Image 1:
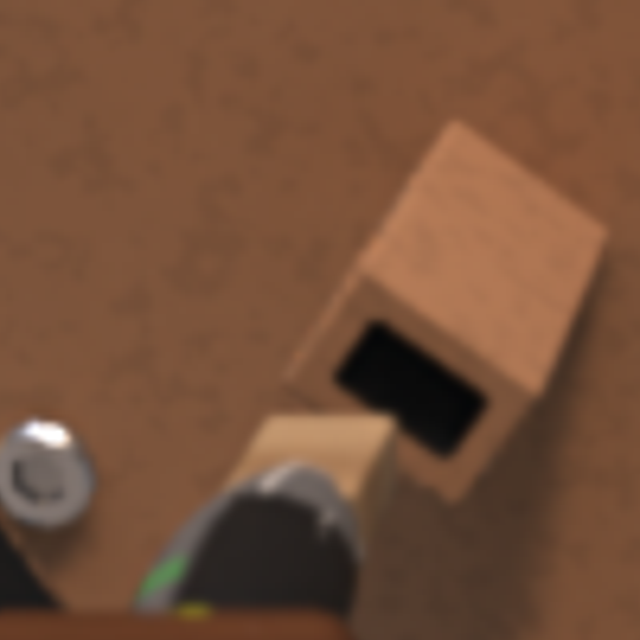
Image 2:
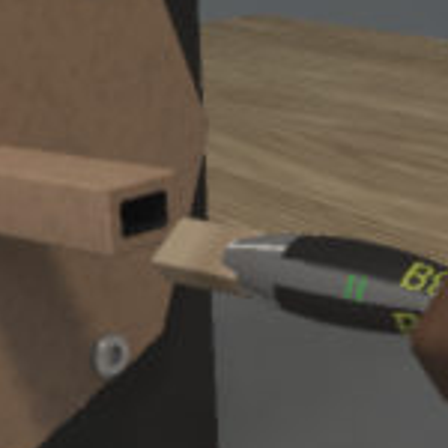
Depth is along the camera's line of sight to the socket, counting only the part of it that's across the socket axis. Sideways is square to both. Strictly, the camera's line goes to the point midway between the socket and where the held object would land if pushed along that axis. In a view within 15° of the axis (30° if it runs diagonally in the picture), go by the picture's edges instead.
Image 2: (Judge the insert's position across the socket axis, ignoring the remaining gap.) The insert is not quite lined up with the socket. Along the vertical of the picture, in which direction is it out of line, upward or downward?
Downward
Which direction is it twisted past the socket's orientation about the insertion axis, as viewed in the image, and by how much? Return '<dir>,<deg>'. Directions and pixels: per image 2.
counterclockwise,38
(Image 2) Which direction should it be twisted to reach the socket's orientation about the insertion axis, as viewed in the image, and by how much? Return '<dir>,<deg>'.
clockwise,38
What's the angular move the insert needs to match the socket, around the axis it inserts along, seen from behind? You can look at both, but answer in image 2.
38 degrees clockwise
